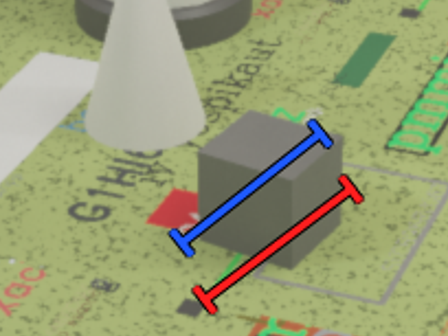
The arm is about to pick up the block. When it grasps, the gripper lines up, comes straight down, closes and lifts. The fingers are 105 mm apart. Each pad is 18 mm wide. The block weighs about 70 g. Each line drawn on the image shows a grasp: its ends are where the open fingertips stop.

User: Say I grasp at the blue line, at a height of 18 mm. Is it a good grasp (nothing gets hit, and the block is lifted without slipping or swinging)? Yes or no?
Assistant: Yes
